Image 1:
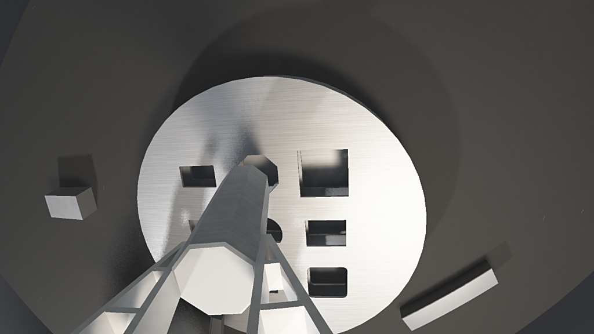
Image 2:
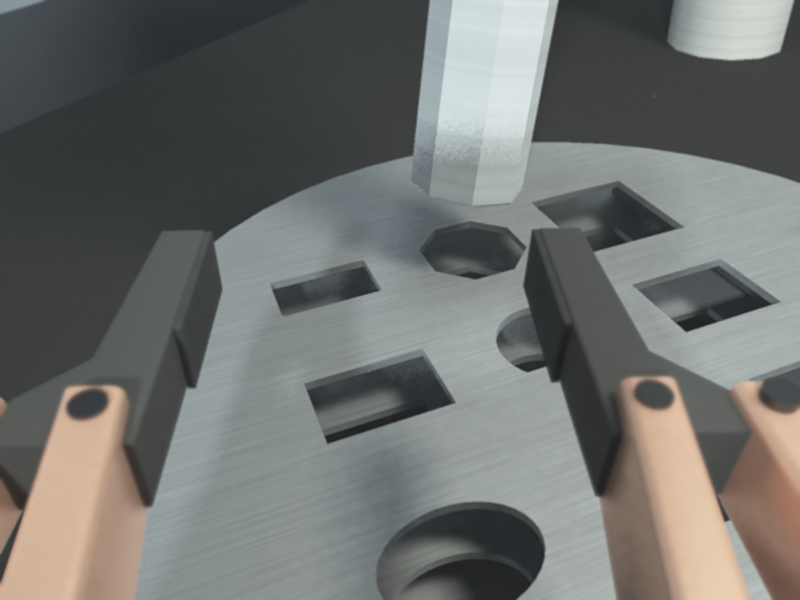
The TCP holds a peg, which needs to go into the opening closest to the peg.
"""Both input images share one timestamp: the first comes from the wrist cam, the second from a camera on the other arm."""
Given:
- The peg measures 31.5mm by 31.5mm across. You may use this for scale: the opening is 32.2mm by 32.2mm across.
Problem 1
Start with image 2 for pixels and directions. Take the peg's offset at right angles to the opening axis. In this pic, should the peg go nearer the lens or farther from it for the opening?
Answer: Farther
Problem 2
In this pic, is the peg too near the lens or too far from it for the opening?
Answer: Too near
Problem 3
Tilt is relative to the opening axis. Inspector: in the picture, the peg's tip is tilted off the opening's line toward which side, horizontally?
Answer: Left
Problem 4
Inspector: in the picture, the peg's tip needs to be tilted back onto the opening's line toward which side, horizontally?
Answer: Right
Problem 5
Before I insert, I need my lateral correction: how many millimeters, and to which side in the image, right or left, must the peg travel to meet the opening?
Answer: 2 mm, right
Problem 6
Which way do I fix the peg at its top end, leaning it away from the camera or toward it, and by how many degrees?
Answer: Toward the camera, 8°
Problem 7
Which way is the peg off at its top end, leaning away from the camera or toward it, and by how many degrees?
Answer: Away from the camera, 8°
